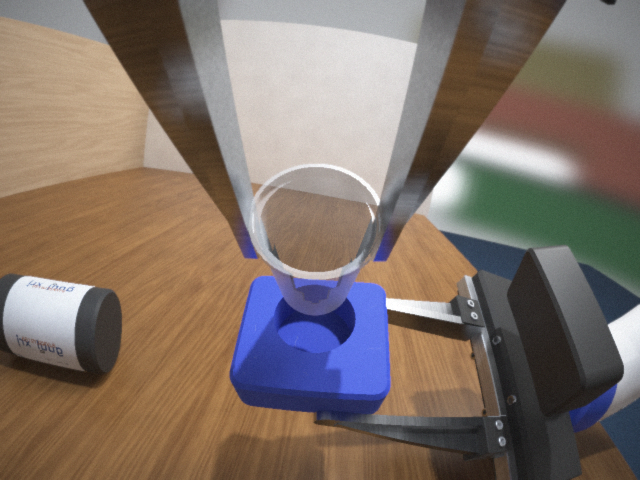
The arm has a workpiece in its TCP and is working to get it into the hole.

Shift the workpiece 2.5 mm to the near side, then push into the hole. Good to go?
No. Tilt the workpiece's tail end 17.0° to the far side, pivoting on its leading end. Then make that move, and guide it straight in.
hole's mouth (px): (314, 316)
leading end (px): (314, 281)
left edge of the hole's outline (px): (274, 315)
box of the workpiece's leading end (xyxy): [279, 250, 350, 315]
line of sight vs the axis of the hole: 33.0°
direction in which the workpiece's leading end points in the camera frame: [-0.01, 0.48, 0.88]
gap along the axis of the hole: 16.9 mm
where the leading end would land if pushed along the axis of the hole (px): (314, 310)
